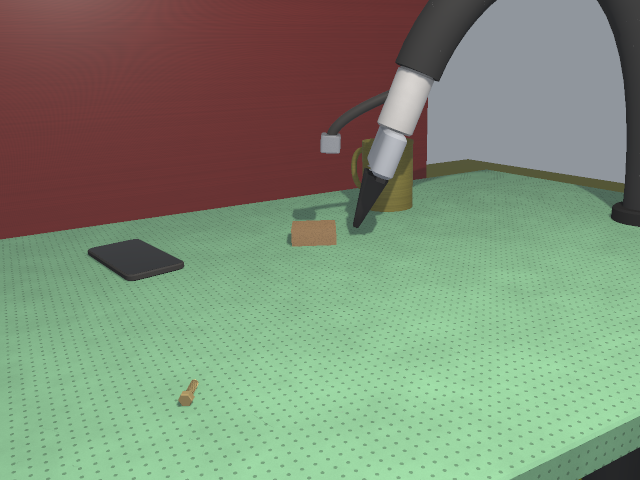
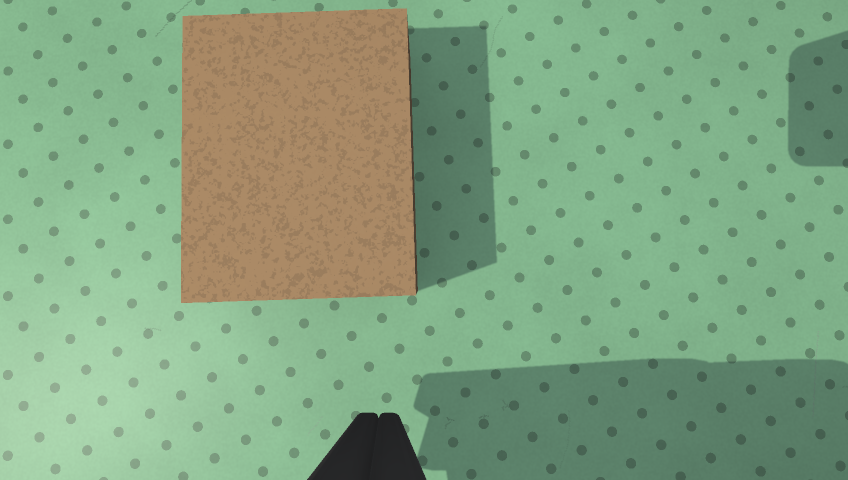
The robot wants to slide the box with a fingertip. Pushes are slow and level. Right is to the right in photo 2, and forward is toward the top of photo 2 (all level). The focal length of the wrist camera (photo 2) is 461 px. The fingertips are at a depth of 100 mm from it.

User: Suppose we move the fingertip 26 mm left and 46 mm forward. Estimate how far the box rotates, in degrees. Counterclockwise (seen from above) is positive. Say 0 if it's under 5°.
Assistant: -15
